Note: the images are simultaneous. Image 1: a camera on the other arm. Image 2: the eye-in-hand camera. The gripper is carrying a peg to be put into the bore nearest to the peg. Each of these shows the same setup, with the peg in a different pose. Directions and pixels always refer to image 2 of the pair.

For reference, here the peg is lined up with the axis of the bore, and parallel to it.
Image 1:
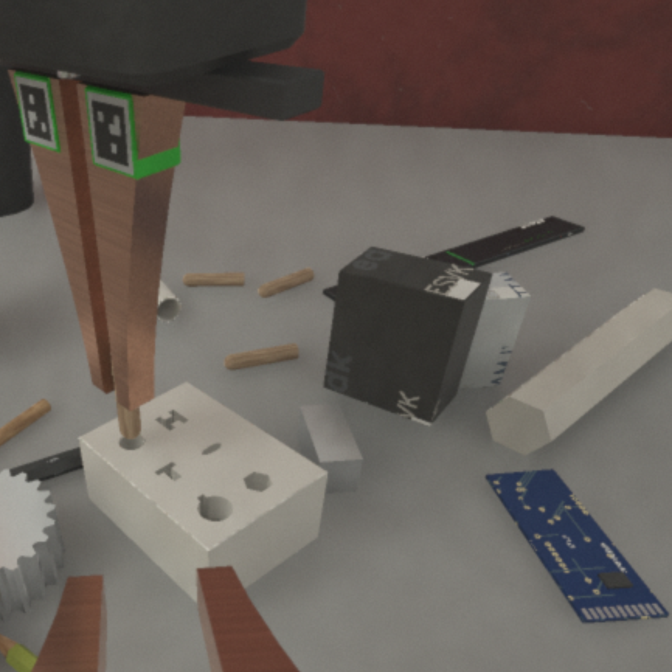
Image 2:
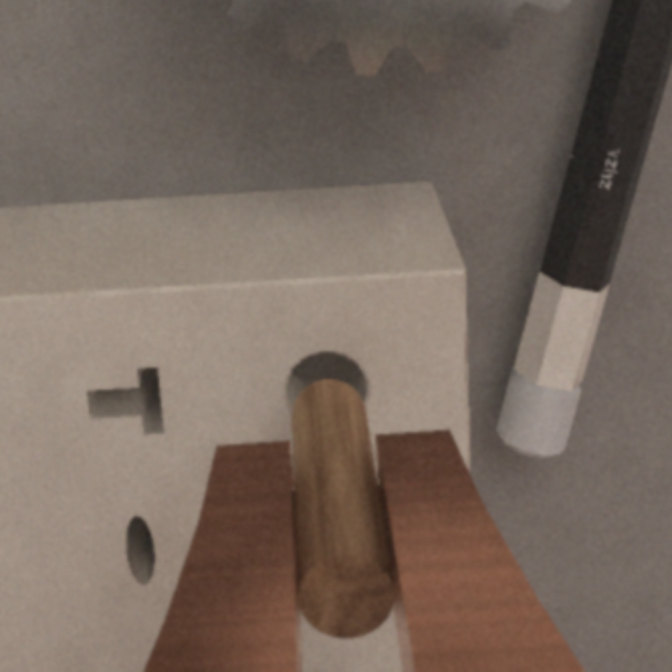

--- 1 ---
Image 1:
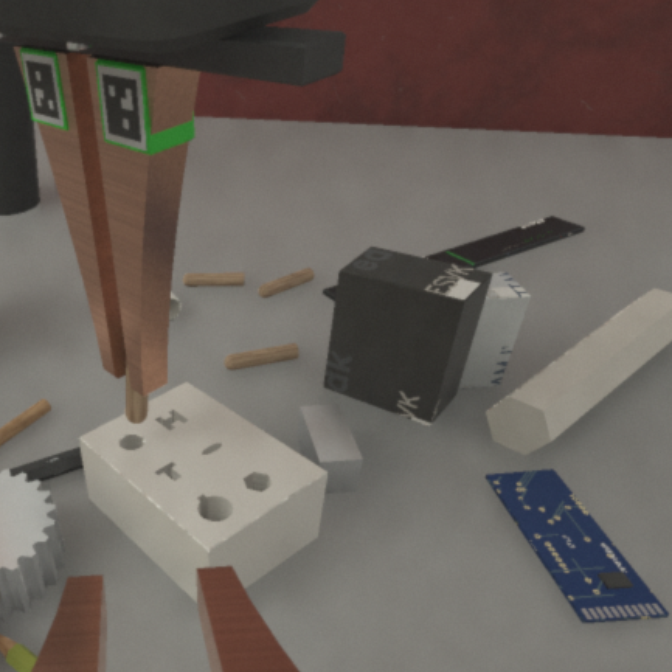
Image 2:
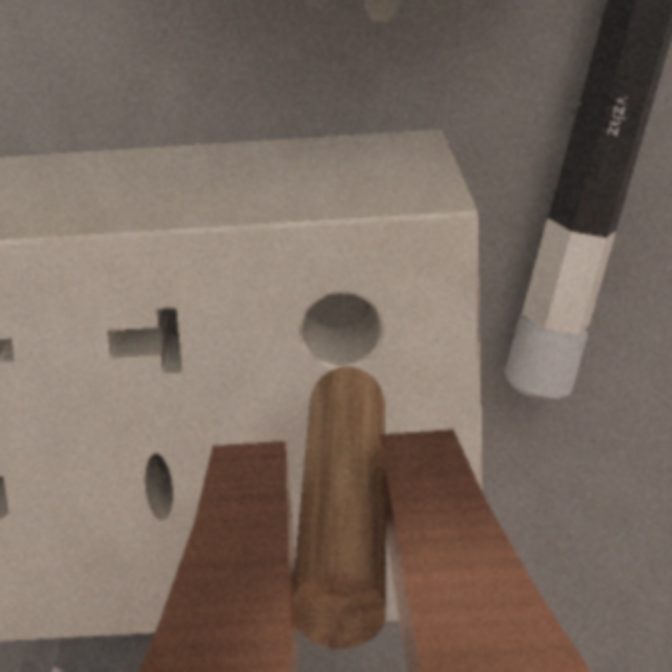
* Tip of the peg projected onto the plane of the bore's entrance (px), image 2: (344, 353)
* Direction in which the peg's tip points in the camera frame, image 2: [0.09, -0.38, 0.92]

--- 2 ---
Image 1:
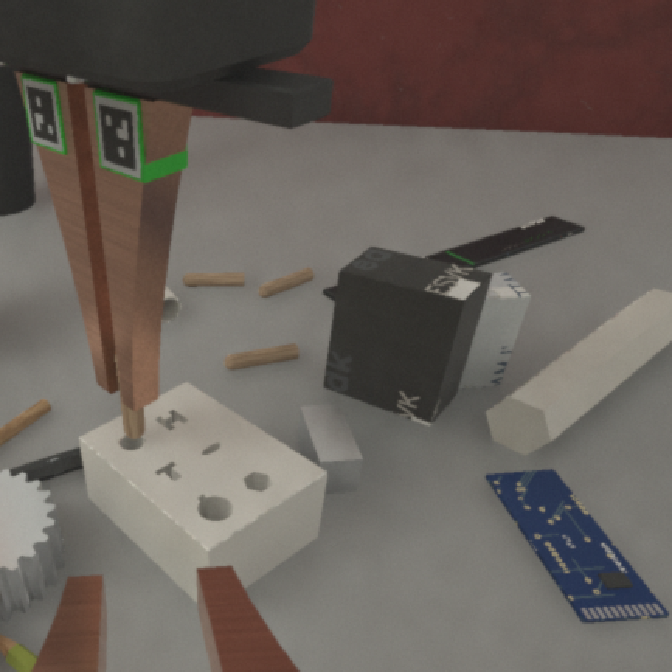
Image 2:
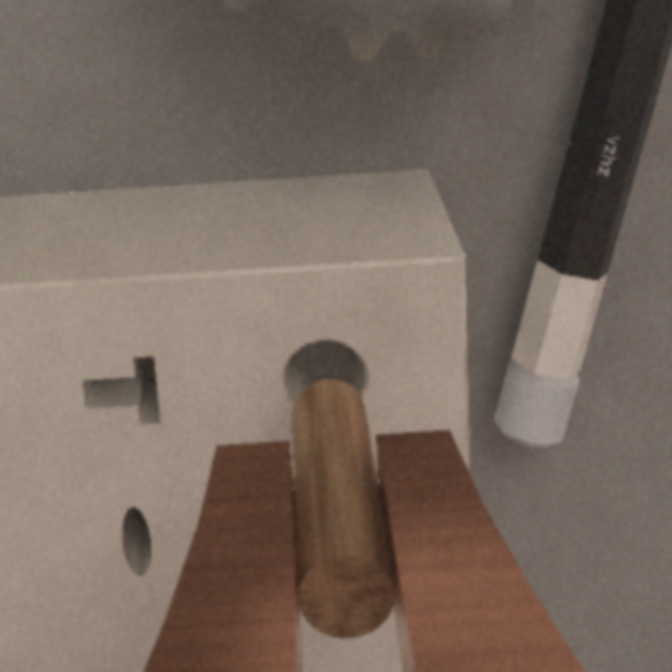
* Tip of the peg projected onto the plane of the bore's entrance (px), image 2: (327, 394)
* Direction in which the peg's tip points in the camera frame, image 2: [0.01, -0.30, 0.95]
